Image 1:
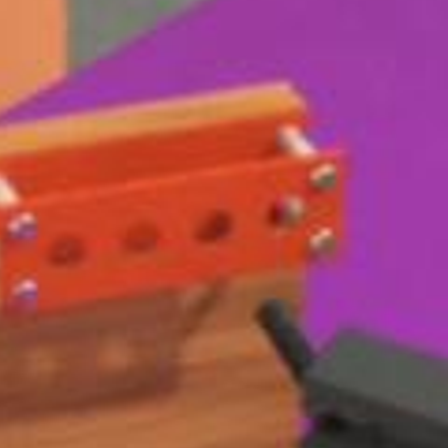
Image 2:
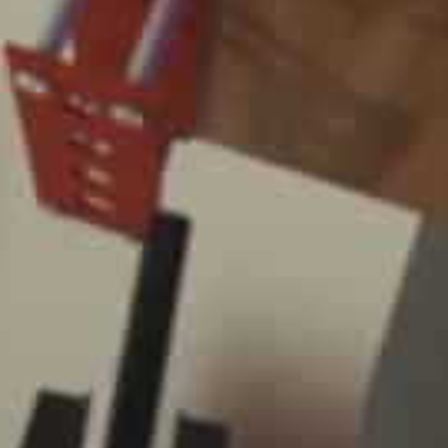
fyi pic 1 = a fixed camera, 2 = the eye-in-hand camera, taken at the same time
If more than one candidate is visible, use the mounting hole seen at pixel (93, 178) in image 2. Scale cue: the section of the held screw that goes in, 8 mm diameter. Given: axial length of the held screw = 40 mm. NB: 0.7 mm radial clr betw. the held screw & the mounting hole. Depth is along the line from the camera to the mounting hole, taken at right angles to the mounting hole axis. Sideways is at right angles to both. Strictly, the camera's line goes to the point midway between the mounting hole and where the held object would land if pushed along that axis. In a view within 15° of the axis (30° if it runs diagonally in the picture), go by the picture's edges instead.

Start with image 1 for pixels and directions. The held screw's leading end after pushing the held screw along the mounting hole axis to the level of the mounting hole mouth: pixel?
(256, 292)

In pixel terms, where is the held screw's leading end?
(270, 310)

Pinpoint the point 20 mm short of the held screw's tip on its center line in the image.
(304, 362)

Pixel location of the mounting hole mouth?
(141, 241)

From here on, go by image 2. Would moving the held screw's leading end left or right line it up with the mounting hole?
Left

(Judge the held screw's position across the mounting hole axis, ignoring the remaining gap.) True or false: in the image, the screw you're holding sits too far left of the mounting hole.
False

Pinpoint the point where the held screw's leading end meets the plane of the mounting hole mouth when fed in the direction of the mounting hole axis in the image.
(188, 160)

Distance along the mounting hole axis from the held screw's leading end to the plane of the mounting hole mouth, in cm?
0.92 cm

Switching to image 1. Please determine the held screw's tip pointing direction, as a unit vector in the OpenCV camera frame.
[-0.33, -0.57, 0.75]

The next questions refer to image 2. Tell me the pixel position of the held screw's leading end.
(170, 217)

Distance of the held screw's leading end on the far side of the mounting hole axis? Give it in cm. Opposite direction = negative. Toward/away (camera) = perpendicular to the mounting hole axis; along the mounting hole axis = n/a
-2.95

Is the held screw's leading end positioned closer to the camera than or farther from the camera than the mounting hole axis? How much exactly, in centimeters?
2.95 cm closer

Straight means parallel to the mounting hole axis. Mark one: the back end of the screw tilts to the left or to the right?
right

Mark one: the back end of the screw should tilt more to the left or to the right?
left

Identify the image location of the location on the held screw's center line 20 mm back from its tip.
(143, 361)

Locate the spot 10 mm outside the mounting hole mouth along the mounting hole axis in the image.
(72, 233)
